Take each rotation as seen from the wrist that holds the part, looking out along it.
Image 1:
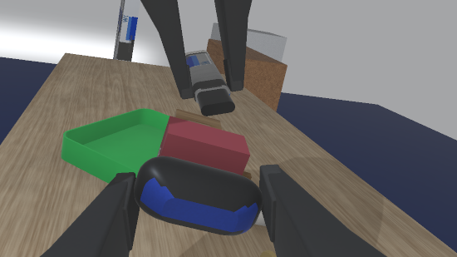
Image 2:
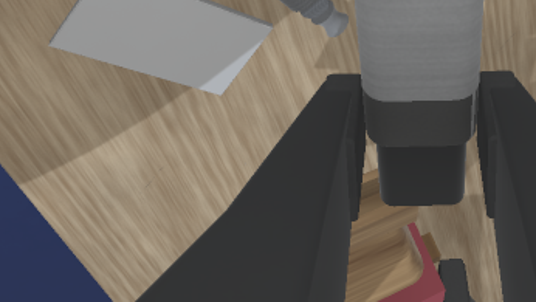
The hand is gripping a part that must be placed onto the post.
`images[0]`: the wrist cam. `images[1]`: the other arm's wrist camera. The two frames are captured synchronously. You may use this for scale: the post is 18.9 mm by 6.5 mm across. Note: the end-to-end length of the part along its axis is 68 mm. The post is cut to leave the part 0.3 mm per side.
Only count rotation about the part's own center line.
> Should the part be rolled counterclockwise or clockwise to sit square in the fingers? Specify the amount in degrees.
counterclockwise, 20°
